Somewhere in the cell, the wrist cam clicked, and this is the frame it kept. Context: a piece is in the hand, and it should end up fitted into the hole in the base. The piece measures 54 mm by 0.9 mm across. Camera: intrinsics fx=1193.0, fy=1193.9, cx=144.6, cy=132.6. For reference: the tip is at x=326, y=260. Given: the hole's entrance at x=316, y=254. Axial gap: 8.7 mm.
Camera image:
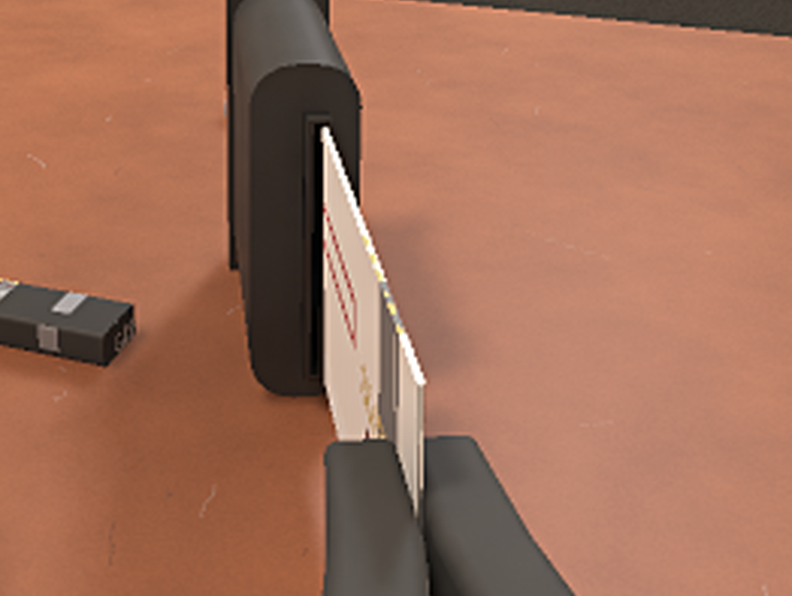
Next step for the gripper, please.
Shift the piece 1.5 mm left and 2.6 mm farther from the camera. Then guide it straight in.
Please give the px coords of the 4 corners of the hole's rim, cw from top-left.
x=313, y=127, x=322, y=127, x=318, y=371, x=309, y=372
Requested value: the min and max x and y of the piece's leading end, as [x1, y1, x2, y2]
[322, 135, 329, 377]
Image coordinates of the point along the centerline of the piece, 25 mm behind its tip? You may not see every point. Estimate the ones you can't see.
x=345, y=326
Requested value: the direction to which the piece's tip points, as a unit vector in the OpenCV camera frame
[0.01, -0.35, 0.94]
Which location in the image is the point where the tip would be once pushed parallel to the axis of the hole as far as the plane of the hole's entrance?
x=320, y=241
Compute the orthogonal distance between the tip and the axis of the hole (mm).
3.0
